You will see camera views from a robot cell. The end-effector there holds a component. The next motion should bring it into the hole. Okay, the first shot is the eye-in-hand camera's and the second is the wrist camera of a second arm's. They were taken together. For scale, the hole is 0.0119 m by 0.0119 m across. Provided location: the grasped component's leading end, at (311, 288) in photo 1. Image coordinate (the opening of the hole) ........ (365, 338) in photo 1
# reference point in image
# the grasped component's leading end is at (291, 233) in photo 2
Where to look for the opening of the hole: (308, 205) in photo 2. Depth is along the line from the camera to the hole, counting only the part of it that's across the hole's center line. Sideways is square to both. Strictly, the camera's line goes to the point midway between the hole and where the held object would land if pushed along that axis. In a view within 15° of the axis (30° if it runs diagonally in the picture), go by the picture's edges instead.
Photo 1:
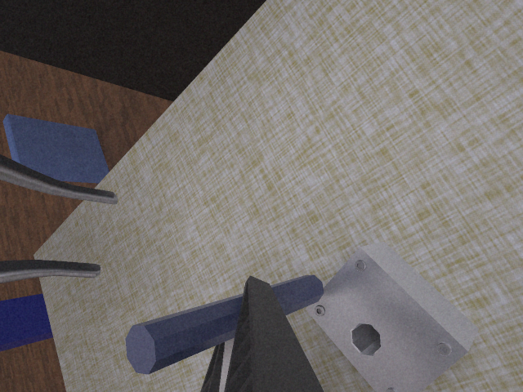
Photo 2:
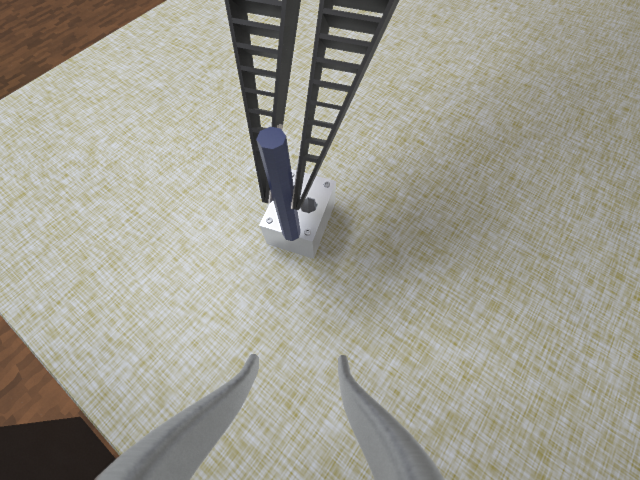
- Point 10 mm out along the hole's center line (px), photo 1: (356, 346)
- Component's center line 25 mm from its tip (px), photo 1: (279, 299)
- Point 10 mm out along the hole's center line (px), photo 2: (307, 197)
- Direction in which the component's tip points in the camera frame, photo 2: [0.01, 0.43, 0.90]
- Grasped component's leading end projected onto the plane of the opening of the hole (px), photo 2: (292, 238)
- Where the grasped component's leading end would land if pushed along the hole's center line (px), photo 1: (320, 285)
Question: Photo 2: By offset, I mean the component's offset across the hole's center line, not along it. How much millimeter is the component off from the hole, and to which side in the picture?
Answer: 14.2 mm to the left
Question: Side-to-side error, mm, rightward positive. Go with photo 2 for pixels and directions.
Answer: -14.2 mm
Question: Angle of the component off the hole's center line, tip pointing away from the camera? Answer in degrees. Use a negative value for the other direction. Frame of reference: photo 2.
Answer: 0
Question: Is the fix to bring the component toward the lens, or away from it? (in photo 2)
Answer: Away from the lens, 24.7 mm.
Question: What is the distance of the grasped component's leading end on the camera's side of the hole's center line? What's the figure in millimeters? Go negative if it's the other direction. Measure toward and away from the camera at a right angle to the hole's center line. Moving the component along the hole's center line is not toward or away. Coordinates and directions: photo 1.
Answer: -6.8
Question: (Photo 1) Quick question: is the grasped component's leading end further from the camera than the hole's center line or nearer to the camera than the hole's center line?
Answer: Further
